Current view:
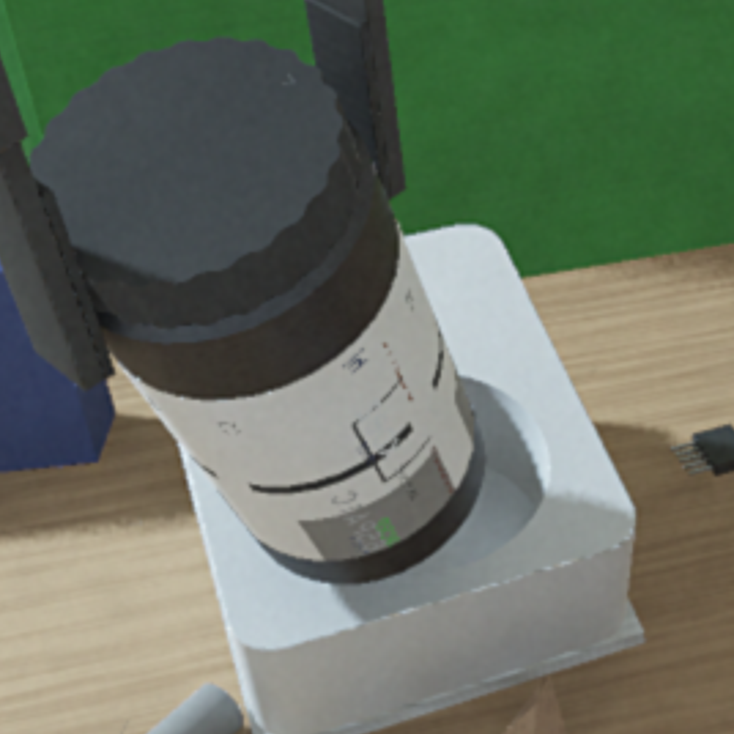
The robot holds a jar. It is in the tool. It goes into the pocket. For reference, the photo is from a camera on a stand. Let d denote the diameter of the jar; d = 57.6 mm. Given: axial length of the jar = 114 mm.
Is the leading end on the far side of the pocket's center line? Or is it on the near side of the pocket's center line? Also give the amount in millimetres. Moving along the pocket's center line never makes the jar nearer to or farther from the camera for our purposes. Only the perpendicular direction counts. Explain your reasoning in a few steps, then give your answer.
Leading end at (366, 475), pocket at (421, 466)
Gap along the axis ≈ 13.4 mm
Pushed straight in, it lands at (370, 509)
Its miss has a component of 37.9 px to the near side
Scale that way ≈ 3.23 px/mm
Offset = 37.9 / 3.23 = 11.7 mm
=> near side, 11.7 mm
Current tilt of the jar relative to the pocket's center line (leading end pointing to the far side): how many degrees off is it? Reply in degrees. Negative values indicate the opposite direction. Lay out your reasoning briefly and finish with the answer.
Leading end at (366, 475)
50 mm back along its center line: (300, 360)
If it were straight, that would be at (348, 327)
The difference has a component of 22.8 px to the near side
At about 3.5 px/mm, that's 22.8 / 3.5 = 6.5 mm
Its back end leans asin(6.5 / 50) = 7° that way, so its leading end points to the far side
=> 7
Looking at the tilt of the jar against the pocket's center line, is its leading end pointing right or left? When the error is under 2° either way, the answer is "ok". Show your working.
Leading end at (366, 475)
50 mm back along its center line: (300, 360)
If it were straight, that would be at (348, 327)
The difference has a component of 50.3 px left
At about 4.95 px/mm, that's 50.3 / 4.95 = 10.2 mm
Its back end leans asin(10.2 / 50) = 12° that way, so its leading end points right
=> right
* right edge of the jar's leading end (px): (478, 451)
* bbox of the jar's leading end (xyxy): [255, 379, 478, 580]
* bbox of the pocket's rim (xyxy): [291, 371, 549, 572]
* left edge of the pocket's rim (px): (291, 480)
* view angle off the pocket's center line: 38°
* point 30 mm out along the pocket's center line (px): (415, 386)
